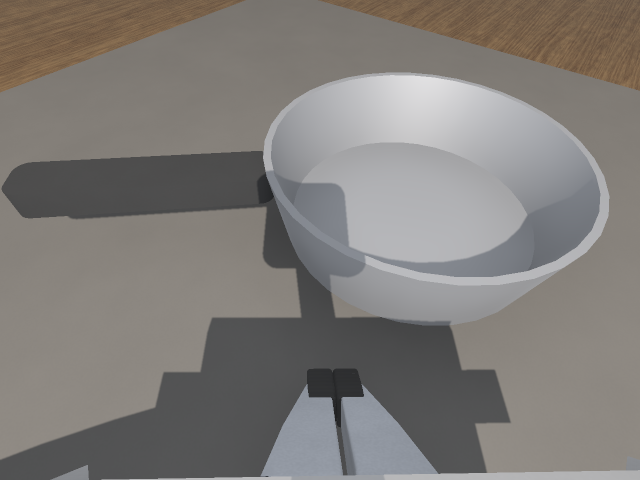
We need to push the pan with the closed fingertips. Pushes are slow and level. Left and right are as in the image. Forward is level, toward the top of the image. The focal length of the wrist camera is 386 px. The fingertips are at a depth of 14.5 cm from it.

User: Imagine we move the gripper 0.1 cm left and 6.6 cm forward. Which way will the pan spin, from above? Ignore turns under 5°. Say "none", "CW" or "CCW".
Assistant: CW

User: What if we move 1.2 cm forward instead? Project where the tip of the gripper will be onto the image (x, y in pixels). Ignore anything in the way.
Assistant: [331, 352]

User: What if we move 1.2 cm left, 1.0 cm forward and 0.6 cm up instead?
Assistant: [301, 349]

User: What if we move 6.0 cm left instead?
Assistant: [170, 379]
